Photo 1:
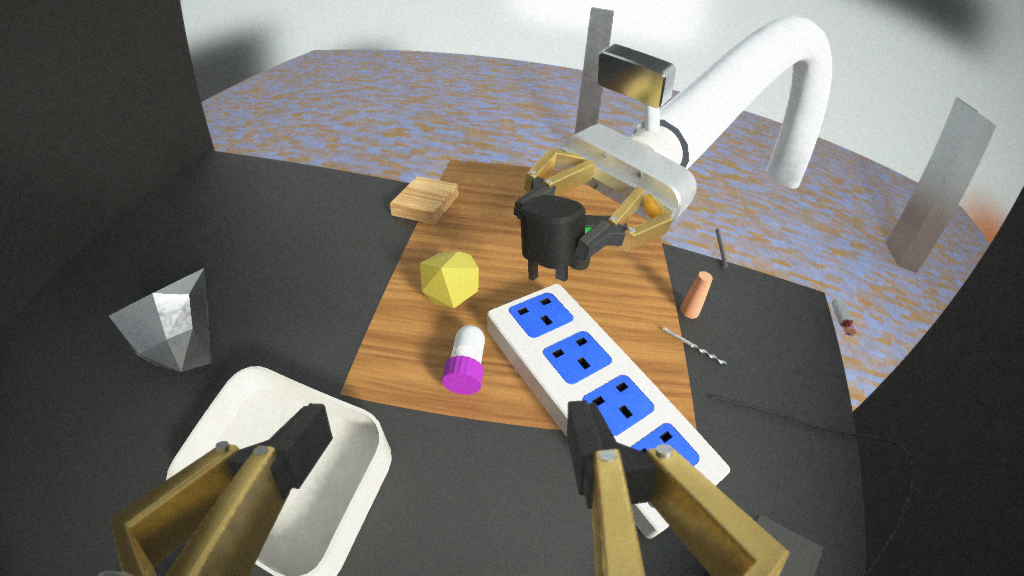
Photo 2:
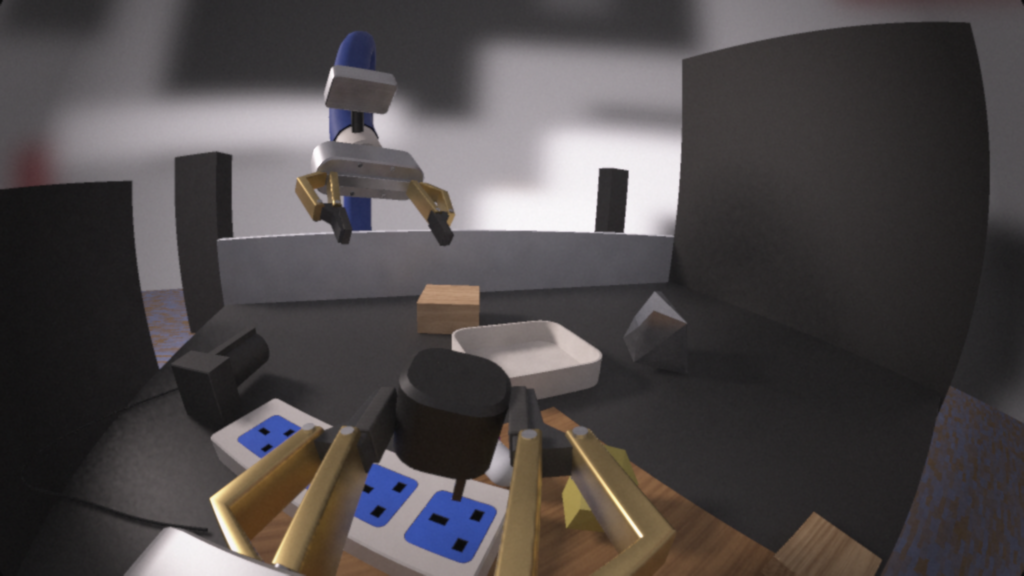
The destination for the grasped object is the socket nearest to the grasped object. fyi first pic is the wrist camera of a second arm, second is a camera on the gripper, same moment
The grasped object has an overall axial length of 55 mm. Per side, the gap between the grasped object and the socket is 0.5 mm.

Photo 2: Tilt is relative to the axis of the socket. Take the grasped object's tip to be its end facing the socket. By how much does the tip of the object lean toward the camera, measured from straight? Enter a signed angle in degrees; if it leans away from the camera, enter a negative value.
-6°
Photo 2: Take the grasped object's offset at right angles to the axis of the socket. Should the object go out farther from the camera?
Yes
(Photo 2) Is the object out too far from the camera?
No
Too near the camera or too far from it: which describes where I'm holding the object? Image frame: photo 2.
Too near the camera.
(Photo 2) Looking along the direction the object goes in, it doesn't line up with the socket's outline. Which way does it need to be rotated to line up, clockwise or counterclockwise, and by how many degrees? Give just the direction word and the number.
clockwise 18
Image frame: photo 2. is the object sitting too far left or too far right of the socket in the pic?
too far left
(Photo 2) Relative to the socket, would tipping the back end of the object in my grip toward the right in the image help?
No
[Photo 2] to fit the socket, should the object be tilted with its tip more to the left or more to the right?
right
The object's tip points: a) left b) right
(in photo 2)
a
